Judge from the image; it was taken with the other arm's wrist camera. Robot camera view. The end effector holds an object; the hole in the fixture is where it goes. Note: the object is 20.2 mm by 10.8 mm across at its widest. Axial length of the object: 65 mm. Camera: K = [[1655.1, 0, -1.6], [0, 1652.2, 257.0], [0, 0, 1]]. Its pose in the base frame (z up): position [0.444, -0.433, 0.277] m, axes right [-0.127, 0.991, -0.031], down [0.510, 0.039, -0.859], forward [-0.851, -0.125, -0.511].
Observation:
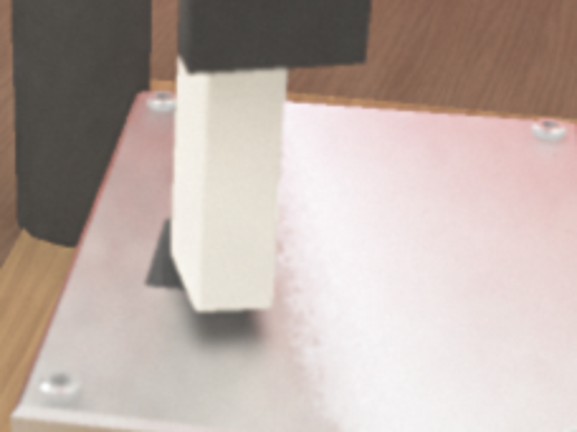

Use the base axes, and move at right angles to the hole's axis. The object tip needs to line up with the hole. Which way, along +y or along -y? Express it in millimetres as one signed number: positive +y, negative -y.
-4.3
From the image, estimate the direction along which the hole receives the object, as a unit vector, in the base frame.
[0.00, 0.00, -1.00]
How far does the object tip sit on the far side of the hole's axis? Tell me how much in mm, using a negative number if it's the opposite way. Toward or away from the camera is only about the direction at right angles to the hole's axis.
-9.8
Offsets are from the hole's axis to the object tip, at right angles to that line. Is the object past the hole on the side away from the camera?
No
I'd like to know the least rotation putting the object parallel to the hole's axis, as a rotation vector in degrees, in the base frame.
[0, 6, 0]
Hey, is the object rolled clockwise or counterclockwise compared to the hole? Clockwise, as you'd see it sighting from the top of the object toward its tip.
Counterclockwise
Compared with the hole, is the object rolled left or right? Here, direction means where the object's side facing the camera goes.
Right
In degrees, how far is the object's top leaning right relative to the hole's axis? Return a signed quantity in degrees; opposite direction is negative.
0
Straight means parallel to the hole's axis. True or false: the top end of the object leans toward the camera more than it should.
False
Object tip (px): [220, 277]
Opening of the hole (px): [191, 254]
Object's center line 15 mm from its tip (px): [224, 180]
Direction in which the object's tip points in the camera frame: [0.01, 0.90, 0.43]
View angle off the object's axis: 64 deg
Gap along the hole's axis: 2.2 mm
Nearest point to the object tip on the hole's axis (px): [192, 241]
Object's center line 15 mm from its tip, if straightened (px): [224, 185]
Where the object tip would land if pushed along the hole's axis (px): [219, 290]
